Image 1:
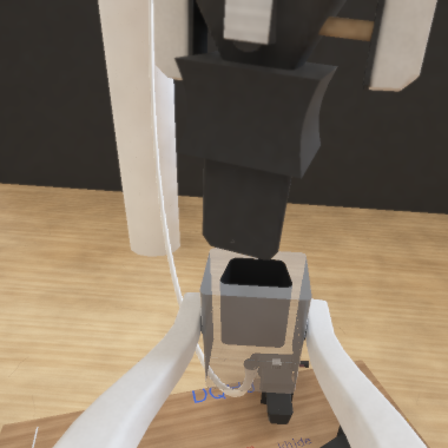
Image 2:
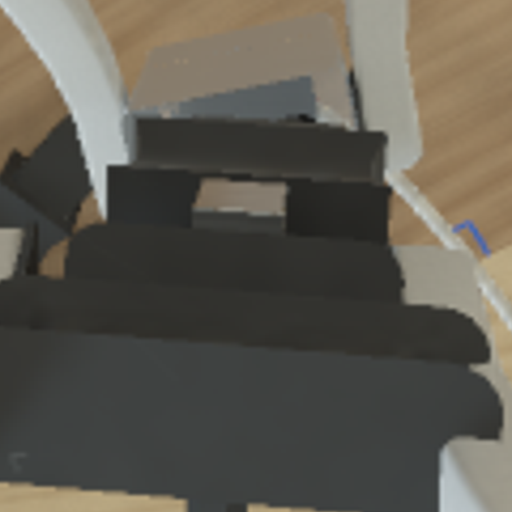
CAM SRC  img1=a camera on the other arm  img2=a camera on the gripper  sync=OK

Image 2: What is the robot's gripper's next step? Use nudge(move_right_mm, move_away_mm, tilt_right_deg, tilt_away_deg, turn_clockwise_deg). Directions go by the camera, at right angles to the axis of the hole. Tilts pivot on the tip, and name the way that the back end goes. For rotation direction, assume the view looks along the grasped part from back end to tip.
nudge(-2.3, 5.4, 4, -1, -15)
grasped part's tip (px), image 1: (244, 242)
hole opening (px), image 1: (256, 271)
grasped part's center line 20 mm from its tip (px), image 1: (253, 165)
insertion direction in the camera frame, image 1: [-0.03, 0.79, 0.62]
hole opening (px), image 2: (250, 176)
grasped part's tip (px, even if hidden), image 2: (269, 164)
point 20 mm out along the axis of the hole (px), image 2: (247, 228)
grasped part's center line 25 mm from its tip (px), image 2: (253, 240)
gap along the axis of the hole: 1.21 cm
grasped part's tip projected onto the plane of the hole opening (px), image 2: (269, 136)
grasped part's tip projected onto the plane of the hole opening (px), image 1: (243, 280)
